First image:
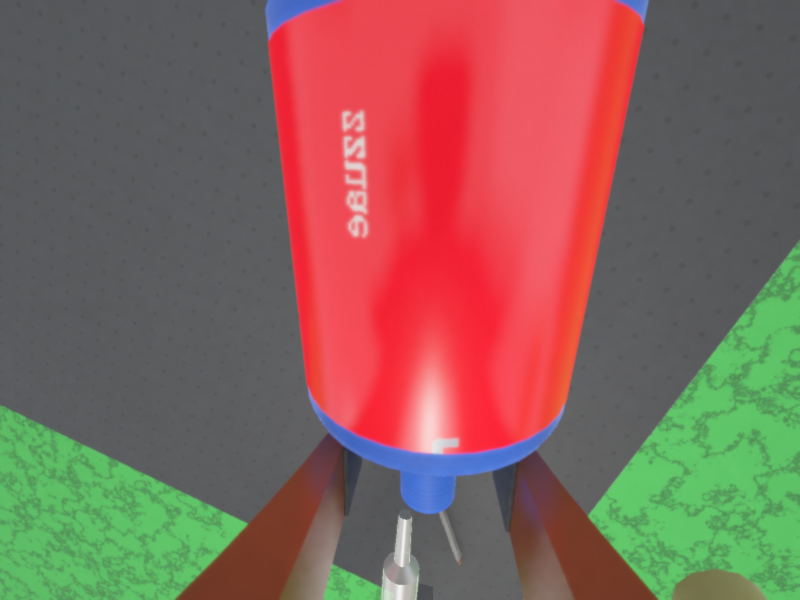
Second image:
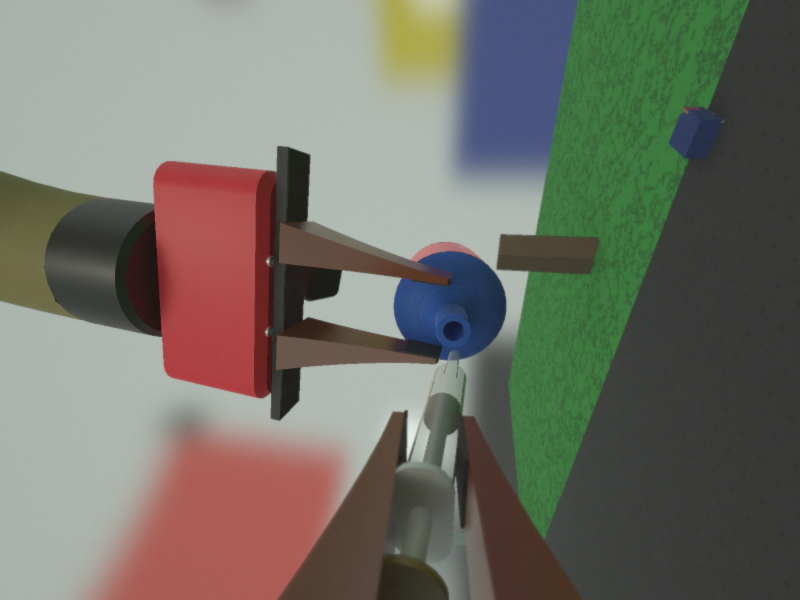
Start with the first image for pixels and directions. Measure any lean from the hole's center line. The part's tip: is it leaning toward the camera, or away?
away
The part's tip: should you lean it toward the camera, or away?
toward
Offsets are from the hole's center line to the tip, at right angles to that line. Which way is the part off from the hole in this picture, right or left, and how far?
Left, 6 mm
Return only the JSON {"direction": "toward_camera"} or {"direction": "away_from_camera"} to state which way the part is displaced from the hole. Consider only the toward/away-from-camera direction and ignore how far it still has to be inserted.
{"direction": "away_from_camera"}
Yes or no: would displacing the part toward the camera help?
Yes
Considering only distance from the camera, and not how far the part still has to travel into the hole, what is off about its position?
It is too far from the camera
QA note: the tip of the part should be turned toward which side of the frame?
Left
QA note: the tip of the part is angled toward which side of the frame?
Right
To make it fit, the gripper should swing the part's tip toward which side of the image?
Left
